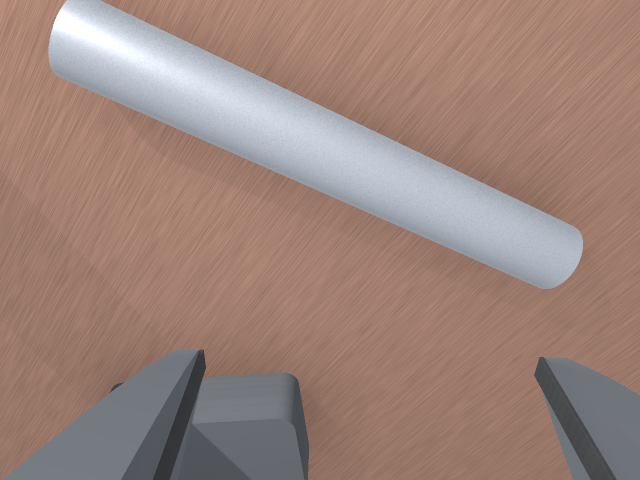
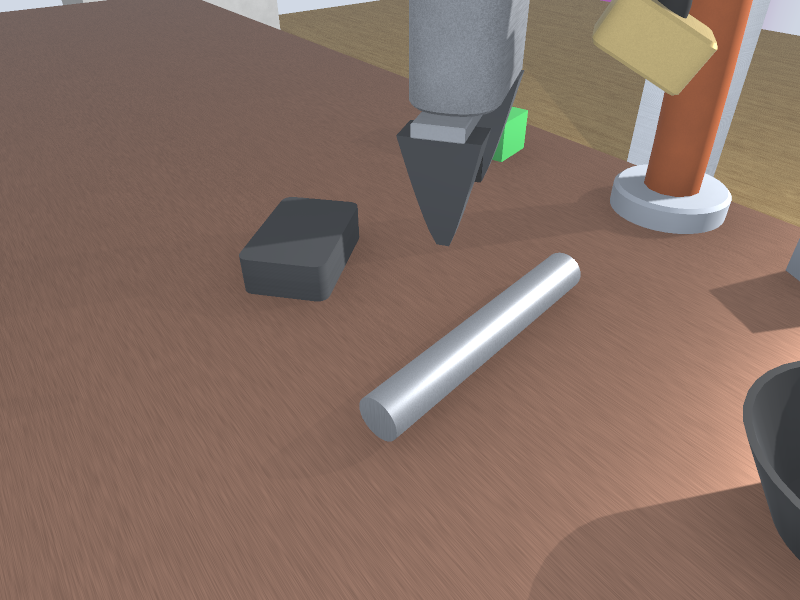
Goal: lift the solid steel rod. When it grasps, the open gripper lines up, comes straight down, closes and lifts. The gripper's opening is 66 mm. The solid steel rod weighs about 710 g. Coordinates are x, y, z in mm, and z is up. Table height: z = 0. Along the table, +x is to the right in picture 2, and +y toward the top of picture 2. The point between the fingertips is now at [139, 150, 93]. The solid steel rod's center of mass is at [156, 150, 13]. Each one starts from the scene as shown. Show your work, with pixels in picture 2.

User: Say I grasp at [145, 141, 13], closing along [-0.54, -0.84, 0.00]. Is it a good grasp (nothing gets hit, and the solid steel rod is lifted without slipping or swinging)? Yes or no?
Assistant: Open fingertips: [437, 377] and [491, 313]
Their height above the table: 13 mm
Way in: a finger hits the solid steel rod at [434, 359].
Answer: No

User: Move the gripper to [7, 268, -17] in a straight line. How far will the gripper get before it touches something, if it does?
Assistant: Path of the gripper's tip: [462, 209] to [270, 266]
Height above the table: 93 mm to -17 mm
After 126 mm, a finger hits the bar of soap at [347, 225].
Answer: About 126 mm

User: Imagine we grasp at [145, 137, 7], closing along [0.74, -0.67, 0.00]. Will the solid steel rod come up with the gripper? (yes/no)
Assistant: Open fingertips: [422, 331] and [516, 383]
Their height above the table: 7 mm
Way in: clear.
The fingers overlap it by 19 mm from their tips.
Width at the pads: 25 mm
Once gripped, the pads press on it head-on.
Weight: about 710 g
Center of mass: [484, 333], 17 mm horizontally from the middle of where it's gripped
The pads can hold that.
Answer: yes
